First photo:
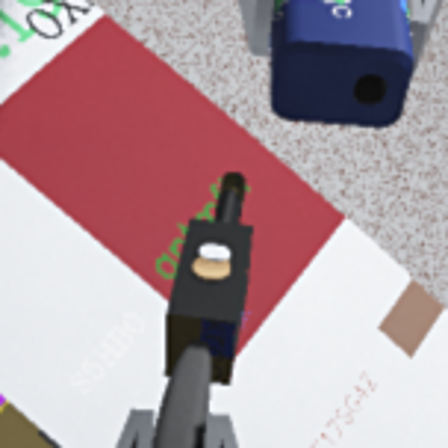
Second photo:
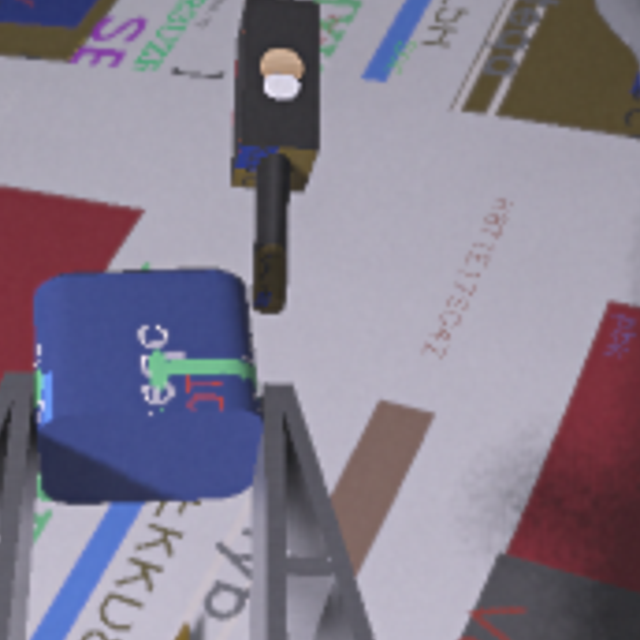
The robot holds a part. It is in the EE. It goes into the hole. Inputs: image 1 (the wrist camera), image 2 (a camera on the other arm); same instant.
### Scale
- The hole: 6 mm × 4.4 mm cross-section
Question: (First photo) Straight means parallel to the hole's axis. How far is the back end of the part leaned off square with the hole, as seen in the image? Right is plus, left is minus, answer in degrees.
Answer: -5°
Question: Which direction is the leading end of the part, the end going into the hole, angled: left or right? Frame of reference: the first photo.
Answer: right
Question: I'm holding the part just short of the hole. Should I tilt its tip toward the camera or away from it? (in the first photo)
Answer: Toward the camera.
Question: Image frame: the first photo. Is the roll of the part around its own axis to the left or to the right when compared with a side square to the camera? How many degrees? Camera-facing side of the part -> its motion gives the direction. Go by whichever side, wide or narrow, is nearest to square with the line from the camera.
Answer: Hard to tell from this view: probably between 26 degrees left and 2 degrees right. I'd look again from closer, or from another side.
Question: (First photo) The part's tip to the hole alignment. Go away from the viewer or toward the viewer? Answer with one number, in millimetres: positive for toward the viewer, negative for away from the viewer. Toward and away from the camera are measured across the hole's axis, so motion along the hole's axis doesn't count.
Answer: 10.7
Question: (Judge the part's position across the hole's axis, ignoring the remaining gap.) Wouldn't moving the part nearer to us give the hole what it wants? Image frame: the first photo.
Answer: Yes
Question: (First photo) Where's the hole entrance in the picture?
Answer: (370, 89)
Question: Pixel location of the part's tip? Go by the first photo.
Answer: (233, 185)
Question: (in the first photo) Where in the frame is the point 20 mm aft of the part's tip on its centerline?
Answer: (216, 270)
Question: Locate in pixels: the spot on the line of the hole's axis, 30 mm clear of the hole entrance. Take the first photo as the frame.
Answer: (382, 257)
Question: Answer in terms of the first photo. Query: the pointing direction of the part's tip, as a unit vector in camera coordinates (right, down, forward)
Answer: [0.20, -0.74, 0.64]
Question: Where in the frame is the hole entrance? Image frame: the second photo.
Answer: (97, 309)
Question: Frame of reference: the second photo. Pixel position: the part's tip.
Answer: (268, 306)
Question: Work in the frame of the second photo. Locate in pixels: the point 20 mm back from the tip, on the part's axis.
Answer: (274, 140)
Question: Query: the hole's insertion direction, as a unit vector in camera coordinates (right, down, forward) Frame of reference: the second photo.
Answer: [0.03, 0.86, -0.50]
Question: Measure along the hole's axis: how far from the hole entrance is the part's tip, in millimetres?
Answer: 9.0 mm
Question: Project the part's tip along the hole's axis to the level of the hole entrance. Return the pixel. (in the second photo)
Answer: (277, 376)
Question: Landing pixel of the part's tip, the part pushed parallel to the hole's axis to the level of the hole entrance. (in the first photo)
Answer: (235, 140)
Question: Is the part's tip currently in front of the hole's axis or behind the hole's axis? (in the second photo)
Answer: behind
